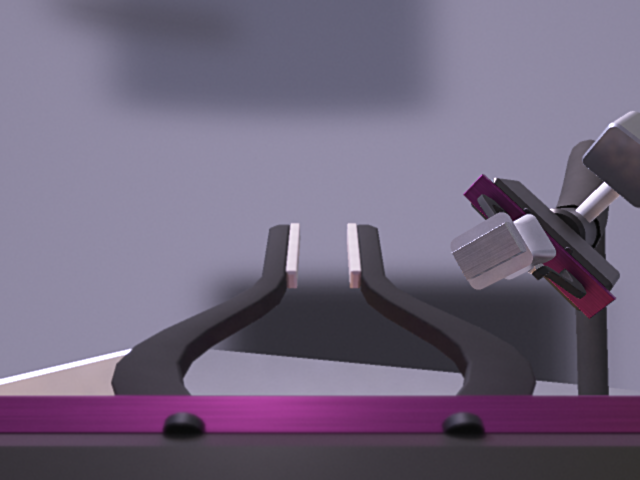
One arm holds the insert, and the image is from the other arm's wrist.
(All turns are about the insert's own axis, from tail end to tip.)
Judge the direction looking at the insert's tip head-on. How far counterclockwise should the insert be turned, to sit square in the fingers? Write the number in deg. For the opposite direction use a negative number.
14.5
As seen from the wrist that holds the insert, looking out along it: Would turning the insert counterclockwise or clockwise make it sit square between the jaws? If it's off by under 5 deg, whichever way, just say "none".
clockwise
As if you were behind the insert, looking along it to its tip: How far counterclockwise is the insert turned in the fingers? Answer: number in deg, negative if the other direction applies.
14.5
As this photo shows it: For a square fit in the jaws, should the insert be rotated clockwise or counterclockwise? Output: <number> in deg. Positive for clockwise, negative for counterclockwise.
-14.5
